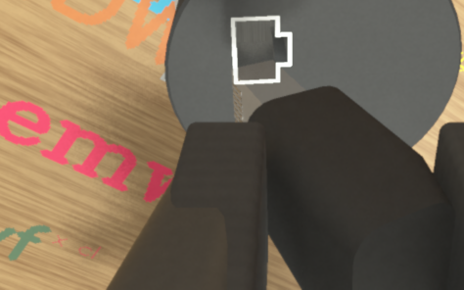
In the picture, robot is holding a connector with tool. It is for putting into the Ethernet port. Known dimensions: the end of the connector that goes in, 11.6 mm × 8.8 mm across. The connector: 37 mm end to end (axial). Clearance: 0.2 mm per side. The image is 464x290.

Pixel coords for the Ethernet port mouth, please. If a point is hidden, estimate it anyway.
(256, 50)
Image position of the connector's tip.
(253, 98)
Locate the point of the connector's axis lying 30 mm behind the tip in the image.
(361, 223)
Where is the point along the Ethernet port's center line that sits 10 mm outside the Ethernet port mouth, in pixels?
(258, 81)
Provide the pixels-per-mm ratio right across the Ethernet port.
5.7
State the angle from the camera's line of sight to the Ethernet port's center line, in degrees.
29 degrees
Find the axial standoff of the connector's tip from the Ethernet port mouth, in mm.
13.0 mm
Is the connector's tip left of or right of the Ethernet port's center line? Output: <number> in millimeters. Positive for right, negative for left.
-0.9
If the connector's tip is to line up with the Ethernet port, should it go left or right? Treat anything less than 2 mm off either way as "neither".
neither
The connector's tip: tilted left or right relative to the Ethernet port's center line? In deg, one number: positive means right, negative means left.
-21
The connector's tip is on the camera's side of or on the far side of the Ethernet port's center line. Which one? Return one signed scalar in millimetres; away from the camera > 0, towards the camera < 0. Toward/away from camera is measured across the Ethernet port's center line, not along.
1.1
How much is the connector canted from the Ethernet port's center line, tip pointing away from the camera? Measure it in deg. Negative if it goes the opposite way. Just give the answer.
5
